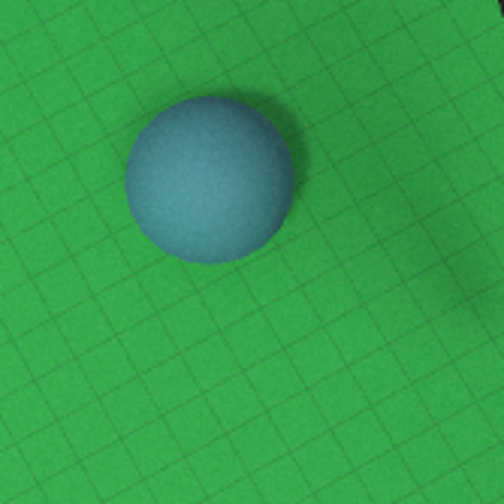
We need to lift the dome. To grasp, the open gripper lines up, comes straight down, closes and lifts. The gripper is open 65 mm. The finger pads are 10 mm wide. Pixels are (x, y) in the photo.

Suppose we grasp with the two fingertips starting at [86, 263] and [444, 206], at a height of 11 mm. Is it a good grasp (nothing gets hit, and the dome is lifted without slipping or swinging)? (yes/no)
no
